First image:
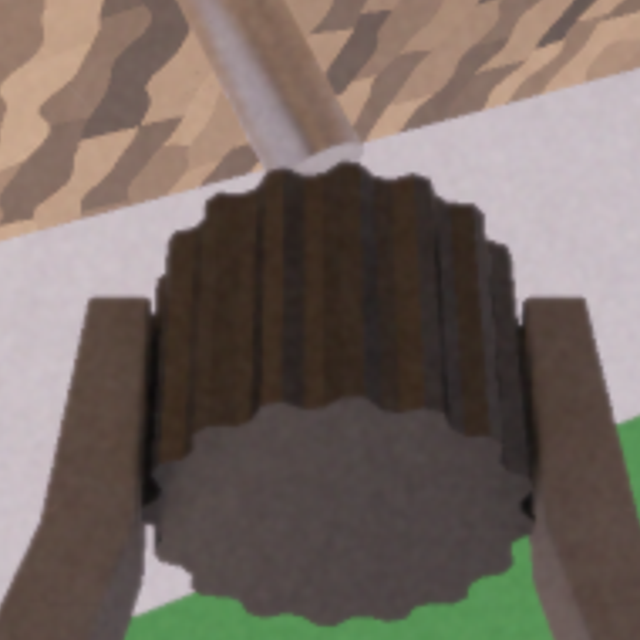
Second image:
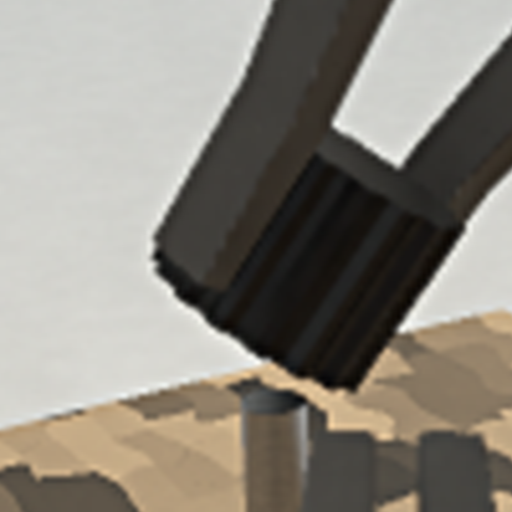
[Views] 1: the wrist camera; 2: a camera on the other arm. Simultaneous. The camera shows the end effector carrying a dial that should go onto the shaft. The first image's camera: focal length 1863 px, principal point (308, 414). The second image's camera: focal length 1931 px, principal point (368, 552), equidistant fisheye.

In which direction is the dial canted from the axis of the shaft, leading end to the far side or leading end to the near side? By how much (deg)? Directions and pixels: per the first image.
far side, 30°
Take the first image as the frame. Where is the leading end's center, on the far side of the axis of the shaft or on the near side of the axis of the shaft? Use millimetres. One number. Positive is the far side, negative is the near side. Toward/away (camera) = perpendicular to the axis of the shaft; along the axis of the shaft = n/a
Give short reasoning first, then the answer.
The first image: leading end at (335, 291), shaft at (320, 171)
The second image: leading end at (256, 320), shaft at (273, 401)
Let g be the gap along the axis, d the offset away from the first image's camera, and s the offset to the right in the first image
s ≈ -3.4 mm
In the first image it looks 9.4 mm out along the axis: 0.95 g + 0.33 d = 9.4
In the second image it looks -1.6 mm across the axis (right is positive): -0.88 d - 0.48 s = -1.6
Solving: g = 8.6 mm, d = 3.7 mm
=> 3.7
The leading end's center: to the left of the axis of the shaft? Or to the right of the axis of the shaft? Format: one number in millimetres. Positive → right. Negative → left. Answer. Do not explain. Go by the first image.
-3.4
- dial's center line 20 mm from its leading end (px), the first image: (338, 487)
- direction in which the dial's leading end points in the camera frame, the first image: [0.00, -0.79, 0.62]
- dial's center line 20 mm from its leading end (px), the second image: (346, 184)
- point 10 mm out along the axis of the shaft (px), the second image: (269, 323)
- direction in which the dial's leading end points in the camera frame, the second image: [-0.55, 0.78, 0.30]
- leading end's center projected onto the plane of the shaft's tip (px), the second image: (259, 386)
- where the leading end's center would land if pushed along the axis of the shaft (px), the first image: (290, 203)
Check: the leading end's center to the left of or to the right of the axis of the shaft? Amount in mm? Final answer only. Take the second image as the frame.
left, 1.6 mm
